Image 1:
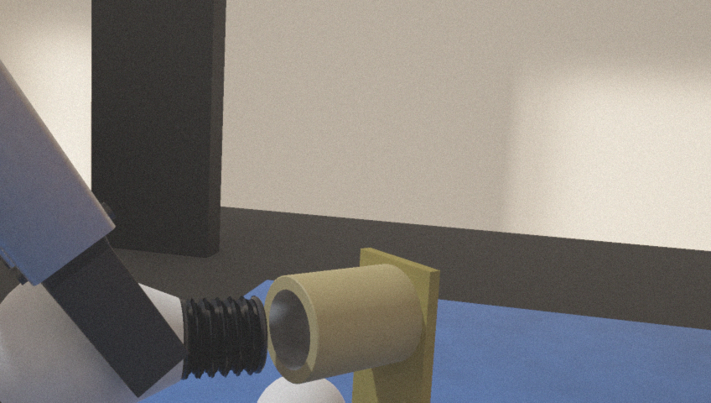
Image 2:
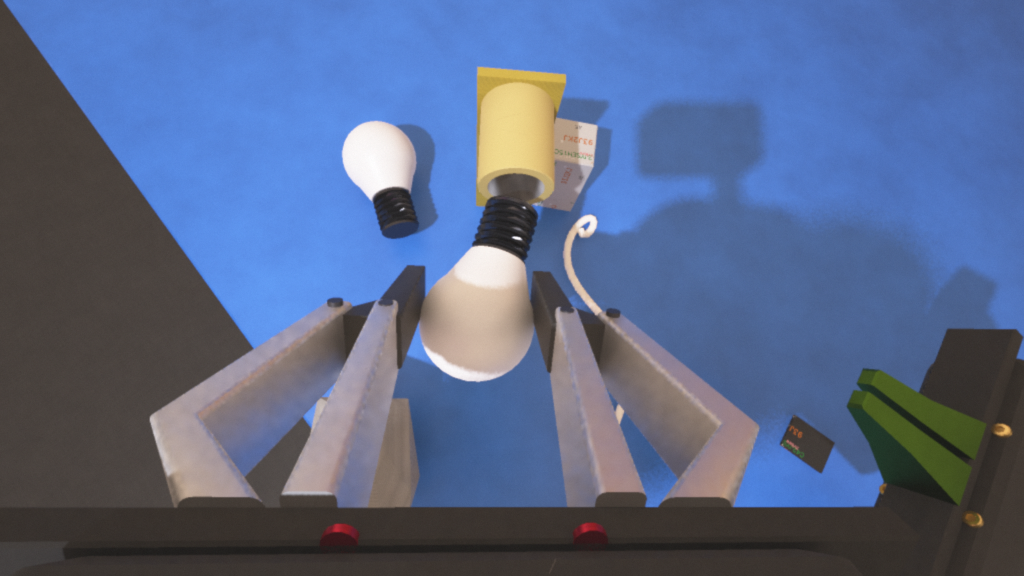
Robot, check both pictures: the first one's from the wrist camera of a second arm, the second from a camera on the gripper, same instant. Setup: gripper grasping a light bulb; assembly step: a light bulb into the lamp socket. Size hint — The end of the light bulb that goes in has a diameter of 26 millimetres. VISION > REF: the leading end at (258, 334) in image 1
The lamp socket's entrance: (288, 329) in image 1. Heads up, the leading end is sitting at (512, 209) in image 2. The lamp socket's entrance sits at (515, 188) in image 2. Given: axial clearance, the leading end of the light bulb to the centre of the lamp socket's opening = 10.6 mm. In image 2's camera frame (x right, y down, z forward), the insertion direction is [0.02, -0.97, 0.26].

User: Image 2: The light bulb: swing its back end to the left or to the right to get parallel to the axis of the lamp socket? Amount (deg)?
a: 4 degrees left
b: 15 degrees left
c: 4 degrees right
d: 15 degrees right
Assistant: d

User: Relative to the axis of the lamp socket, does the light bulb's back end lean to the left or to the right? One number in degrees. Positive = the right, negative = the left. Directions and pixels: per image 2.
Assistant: -15

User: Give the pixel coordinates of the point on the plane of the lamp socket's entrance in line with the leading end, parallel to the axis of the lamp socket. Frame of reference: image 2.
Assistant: (513, 188)

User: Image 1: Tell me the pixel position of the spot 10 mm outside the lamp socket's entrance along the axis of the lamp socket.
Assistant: (262, 334)

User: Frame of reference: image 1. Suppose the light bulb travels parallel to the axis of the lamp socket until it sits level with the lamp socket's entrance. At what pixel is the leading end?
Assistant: (286, 329)

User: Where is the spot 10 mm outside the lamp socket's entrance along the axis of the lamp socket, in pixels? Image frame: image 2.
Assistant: (515, 207)

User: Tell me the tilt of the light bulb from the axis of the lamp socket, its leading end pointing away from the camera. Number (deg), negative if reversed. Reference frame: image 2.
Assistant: 2

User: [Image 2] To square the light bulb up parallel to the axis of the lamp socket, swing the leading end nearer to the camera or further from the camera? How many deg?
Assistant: Nearer, 2 degrees

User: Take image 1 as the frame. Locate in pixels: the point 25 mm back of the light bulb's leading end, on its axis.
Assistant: (181, 339)

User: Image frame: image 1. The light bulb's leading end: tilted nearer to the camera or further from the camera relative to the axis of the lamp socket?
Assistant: Nearer

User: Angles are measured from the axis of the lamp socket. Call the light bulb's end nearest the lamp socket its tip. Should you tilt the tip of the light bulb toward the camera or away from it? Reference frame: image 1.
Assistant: away
